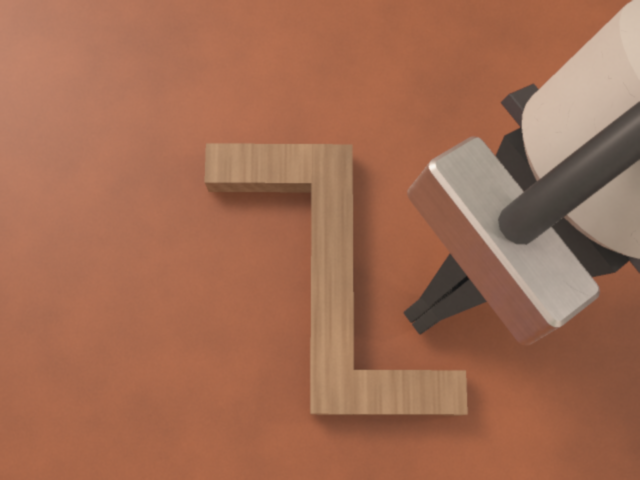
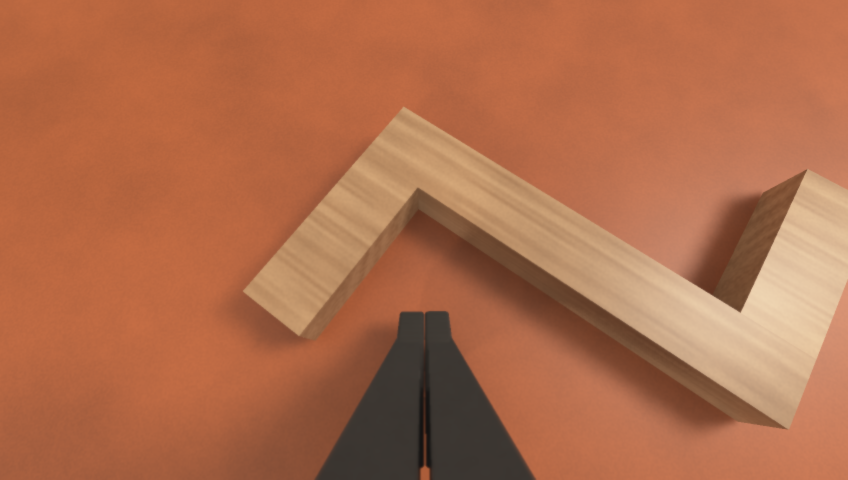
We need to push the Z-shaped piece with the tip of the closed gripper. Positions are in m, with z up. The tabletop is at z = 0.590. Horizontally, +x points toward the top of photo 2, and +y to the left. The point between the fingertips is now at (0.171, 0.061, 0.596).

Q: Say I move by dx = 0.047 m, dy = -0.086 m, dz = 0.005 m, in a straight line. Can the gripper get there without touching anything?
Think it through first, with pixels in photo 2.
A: Path of the gripper's tip: (424, 342) to (709, 179)
Height above the table: 0.006 m to 0.011 m
After 0.027 m, a finger hits the Z-shaped piece at (531, 264).
Answer: No

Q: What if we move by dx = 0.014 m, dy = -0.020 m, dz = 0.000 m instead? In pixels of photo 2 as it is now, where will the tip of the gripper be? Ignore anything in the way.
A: (494, 293)

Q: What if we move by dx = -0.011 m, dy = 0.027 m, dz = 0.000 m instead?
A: (322, 385)
